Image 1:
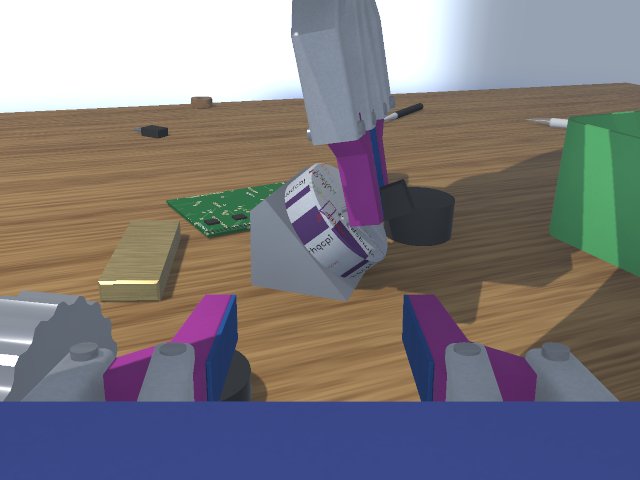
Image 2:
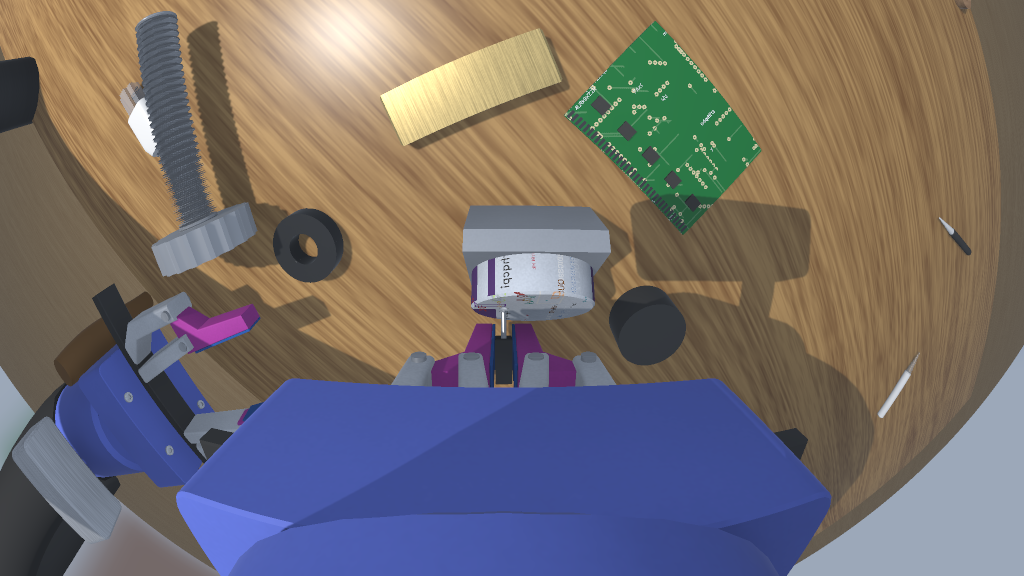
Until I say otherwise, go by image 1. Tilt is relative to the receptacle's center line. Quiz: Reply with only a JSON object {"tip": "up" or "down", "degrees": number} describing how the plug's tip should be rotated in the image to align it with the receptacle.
{"tip": "down", "degrees": 16.5}

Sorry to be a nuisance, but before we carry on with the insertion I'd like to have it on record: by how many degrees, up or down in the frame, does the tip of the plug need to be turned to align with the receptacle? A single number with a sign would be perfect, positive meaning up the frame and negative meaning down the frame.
-16.5°

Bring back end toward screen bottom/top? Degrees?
Toward screen top, 16.5°

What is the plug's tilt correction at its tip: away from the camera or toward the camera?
The tip needs 2.0° away from the camera.

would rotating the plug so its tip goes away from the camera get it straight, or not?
yes

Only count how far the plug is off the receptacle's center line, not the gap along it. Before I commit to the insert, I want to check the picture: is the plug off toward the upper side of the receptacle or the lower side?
It's off toward the upper side in the picture.

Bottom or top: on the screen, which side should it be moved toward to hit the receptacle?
bottom
